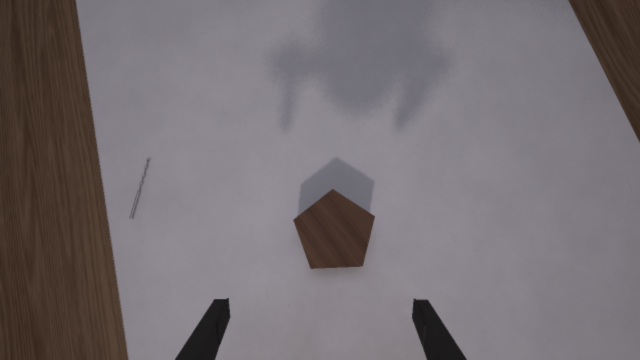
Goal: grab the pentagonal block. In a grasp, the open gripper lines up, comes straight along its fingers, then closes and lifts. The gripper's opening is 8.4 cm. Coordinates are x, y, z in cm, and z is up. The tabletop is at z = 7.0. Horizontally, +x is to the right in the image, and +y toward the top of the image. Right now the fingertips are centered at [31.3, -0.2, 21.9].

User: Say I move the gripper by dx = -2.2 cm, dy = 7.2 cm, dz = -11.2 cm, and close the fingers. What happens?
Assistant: A finger hits the pentagonal block on the way in.

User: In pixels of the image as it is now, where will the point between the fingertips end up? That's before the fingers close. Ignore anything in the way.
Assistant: [294, 195]

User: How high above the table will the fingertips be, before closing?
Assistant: 3.7 cm
